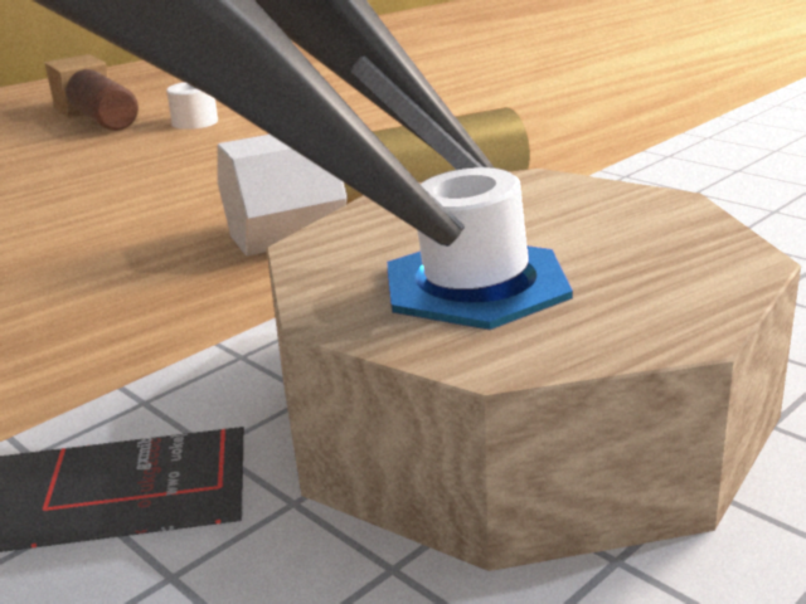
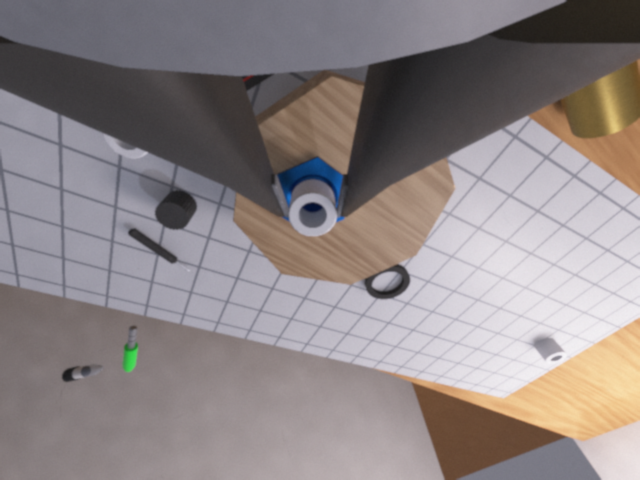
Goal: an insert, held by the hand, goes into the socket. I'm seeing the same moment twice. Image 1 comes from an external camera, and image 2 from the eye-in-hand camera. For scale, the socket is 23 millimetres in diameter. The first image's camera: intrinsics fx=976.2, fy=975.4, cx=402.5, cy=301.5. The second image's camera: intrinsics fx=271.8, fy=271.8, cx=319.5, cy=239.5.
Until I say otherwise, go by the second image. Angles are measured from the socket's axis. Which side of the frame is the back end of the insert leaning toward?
Left
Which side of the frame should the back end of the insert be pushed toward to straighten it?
Right
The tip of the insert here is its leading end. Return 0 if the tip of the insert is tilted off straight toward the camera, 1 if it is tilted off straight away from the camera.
1
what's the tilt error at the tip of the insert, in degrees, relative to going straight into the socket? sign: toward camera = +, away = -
-5°
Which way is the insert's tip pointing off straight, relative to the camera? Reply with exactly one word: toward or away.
away
